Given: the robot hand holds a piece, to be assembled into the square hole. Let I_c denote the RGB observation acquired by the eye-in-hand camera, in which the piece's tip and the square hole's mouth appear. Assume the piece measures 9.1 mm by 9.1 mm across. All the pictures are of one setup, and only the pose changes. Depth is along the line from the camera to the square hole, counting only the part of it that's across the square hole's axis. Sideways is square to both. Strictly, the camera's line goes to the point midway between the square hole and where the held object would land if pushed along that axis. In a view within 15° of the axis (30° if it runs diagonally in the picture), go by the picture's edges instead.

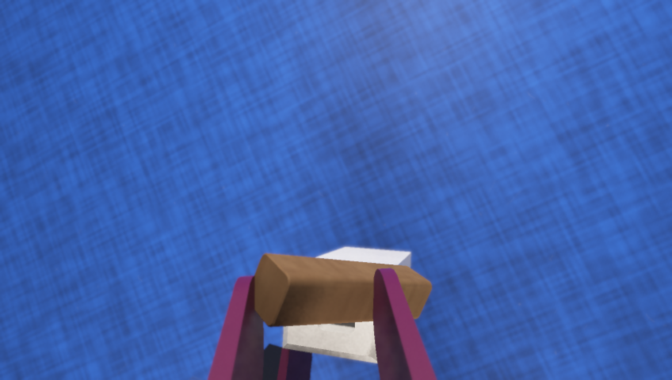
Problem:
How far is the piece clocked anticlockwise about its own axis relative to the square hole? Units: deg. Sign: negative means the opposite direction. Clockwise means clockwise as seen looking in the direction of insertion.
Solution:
-22.6
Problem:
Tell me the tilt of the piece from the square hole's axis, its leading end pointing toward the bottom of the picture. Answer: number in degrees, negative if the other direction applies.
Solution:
+8.7
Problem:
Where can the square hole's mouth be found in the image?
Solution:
[336, 312]
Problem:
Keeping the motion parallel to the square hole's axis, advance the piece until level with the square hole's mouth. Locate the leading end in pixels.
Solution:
[413, 287]
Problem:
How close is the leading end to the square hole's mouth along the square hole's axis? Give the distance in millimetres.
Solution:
5 mm

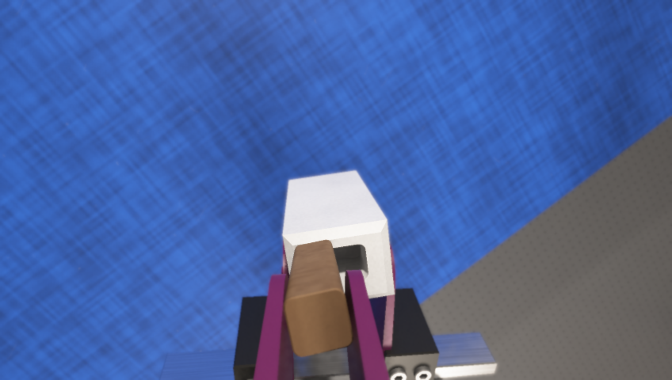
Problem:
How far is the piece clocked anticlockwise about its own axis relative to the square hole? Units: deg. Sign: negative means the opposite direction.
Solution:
+3.2
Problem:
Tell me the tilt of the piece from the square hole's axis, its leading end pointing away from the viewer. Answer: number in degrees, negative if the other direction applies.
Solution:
+11.2
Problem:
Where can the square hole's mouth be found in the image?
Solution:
[347, 264]
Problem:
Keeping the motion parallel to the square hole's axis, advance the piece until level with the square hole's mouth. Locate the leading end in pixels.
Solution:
[315, 256]
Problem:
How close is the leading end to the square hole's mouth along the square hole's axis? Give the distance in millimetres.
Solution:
2 mm

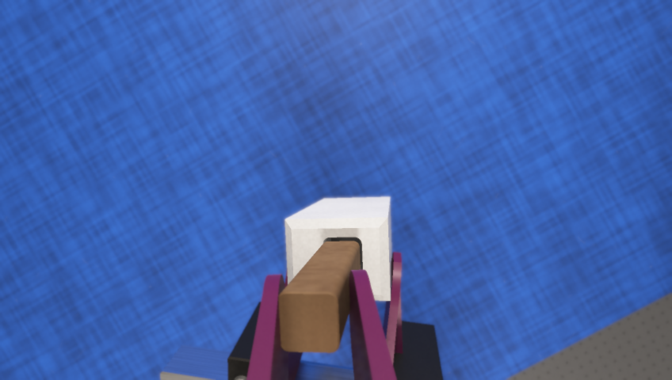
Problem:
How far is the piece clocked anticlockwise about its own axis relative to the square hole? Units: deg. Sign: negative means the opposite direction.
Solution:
0.0
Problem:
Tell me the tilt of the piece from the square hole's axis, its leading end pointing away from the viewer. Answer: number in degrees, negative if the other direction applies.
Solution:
+0.1
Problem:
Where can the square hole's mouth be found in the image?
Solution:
[342, 256]
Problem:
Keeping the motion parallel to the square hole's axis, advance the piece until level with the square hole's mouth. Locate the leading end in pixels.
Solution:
[342, 257]
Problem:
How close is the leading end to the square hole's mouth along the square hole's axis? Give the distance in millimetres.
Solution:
3 mm

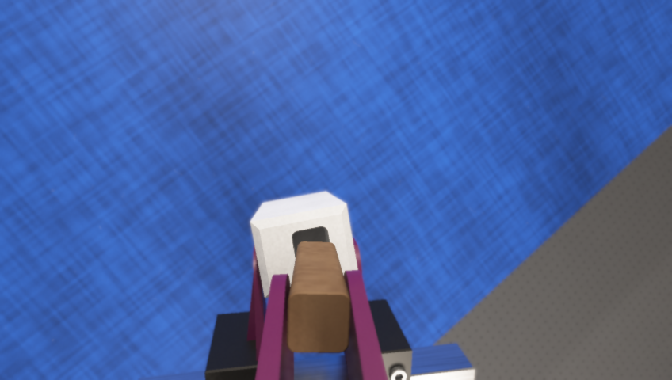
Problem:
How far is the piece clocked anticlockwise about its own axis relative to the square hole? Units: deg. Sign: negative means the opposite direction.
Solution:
-12.1
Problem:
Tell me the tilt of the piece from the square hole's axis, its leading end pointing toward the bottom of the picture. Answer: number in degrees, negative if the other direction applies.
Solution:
-0.5
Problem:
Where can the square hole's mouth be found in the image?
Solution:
[312, 246]
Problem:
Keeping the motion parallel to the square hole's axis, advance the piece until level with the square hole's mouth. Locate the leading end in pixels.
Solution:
[313, 251]
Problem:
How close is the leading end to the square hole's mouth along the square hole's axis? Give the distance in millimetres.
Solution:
Unclear when looking along the axis: probably 2 to 14 mm. A look from the side would settle it.

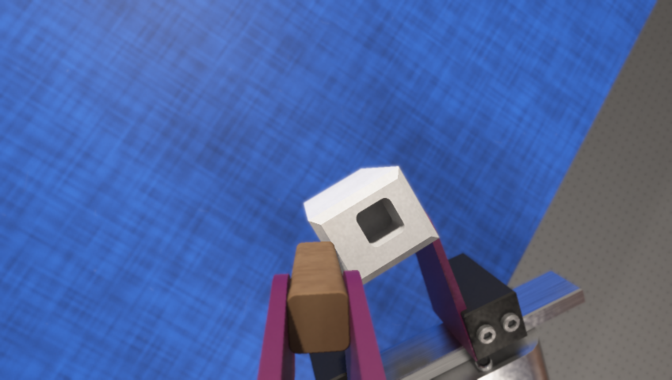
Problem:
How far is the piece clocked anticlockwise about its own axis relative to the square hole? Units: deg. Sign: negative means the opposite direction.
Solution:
-28.2
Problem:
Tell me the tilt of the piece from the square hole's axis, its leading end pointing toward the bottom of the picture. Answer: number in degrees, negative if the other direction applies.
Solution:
-1.3
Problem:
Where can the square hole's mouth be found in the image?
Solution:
[380, 222]
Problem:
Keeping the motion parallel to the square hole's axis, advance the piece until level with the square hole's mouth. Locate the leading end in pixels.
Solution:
[315, 260]
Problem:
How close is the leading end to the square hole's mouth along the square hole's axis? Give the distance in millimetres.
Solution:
Unclear when looking along the axis: probably 0 to 4 mm. A look from the side would settle it.

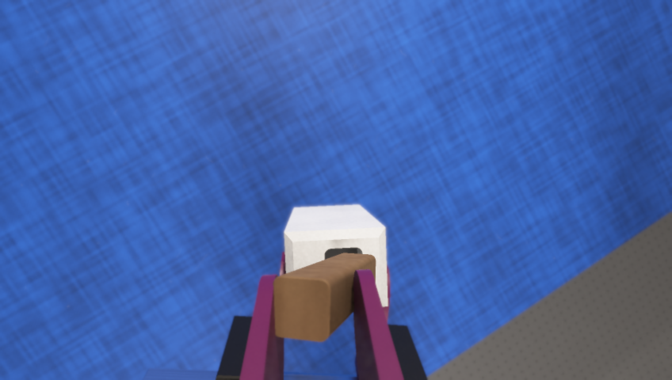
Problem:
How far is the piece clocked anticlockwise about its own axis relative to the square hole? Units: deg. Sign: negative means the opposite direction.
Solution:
-3.2
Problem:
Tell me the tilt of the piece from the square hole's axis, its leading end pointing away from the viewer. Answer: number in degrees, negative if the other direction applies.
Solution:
+13.4
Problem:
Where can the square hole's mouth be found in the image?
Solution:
[344, 266]
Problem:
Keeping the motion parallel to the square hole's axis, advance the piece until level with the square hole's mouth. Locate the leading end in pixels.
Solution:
[354, 266]
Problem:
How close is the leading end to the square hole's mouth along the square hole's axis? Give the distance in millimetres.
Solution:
6 mm

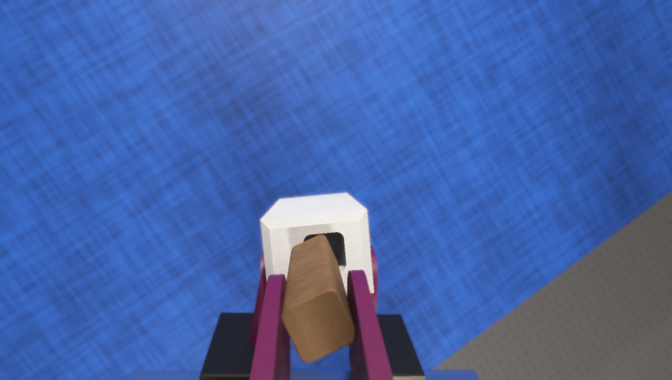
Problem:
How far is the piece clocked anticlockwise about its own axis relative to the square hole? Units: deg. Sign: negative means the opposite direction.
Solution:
+19.3
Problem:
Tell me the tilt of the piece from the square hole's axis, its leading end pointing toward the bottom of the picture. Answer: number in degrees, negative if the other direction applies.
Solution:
-2.0
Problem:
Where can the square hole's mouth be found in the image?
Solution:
[325, 253]
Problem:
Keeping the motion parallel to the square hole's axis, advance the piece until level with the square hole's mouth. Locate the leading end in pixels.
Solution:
[314, 256]
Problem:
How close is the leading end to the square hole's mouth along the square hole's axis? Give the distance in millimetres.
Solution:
Unclear when looking along the axis: probably 0 to 4 mm. A look from the side would settle it.

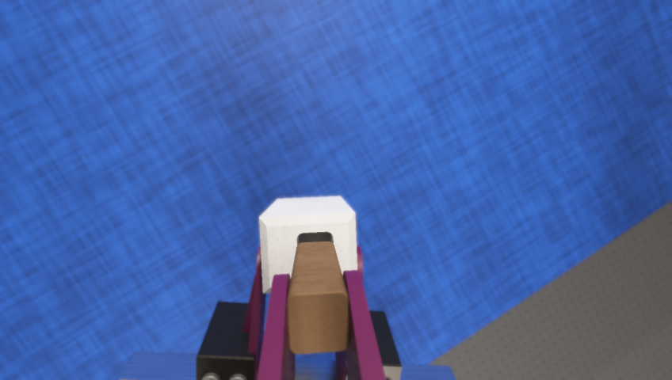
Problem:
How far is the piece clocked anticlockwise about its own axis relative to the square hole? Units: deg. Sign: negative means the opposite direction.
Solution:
0.0
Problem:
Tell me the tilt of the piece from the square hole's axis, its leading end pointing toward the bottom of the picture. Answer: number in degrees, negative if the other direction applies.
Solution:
0.0
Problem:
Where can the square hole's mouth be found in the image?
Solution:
[315, 250]
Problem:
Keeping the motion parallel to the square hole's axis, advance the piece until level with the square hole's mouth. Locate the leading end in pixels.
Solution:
[315, 250]
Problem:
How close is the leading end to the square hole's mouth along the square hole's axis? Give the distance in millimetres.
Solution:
Unclear when looking along the axis: probably 4 to 16 mm. A look from the side would settle it.
